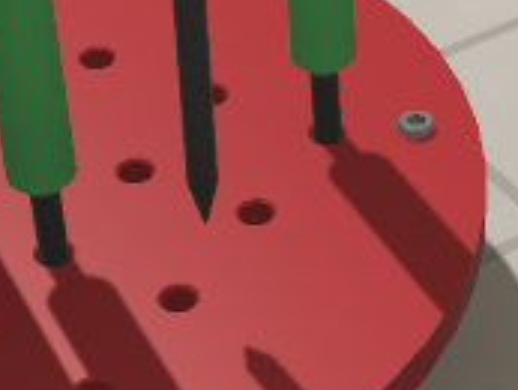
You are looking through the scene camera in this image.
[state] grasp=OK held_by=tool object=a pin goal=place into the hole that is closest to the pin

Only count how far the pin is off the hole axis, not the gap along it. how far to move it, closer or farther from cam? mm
farther, 1 mm
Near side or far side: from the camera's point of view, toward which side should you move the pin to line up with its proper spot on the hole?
Far side
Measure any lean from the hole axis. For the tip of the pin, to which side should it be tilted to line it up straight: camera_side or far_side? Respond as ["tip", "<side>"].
["tip", "far_side"]
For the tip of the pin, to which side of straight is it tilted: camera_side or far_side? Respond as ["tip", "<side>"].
["tip", "camera_side"]
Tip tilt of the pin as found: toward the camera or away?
As found, the tip is tilted 6.3° toward the camera.
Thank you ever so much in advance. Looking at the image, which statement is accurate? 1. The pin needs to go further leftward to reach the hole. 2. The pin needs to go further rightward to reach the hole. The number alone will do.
1
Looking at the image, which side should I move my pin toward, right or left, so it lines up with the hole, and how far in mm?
Left, 4 mm
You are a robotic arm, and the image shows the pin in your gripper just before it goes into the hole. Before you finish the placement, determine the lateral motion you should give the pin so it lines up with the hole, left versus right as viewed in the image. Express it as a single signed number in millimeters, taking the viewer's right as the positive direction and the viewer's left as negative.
-4 mm
